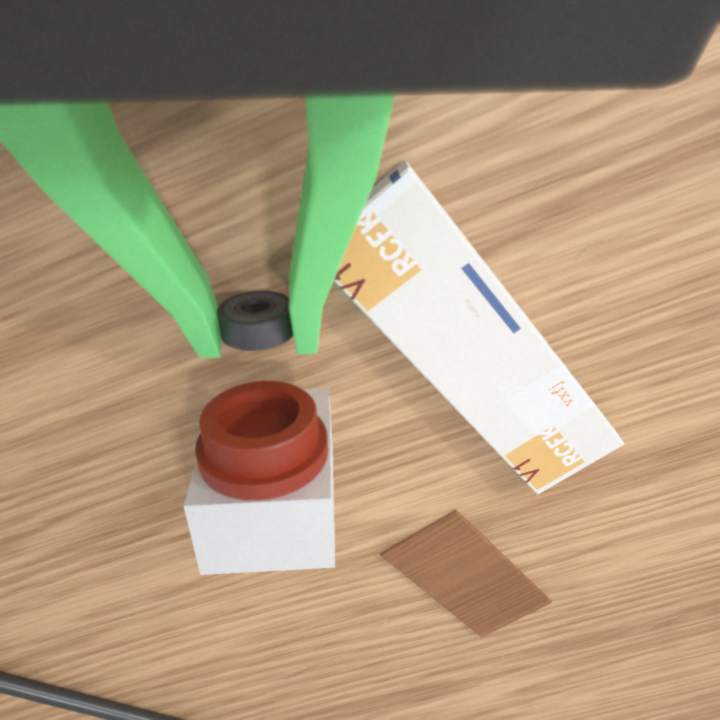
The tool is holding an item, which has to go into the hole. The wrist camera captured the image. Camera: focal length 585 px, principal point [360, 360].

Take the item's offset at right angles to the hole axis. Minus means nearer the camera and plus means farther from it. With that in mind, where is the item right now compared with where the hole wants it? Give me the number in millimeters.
+15.7 mm

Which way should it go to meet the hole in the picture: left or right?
Left

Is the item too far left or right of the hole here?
right
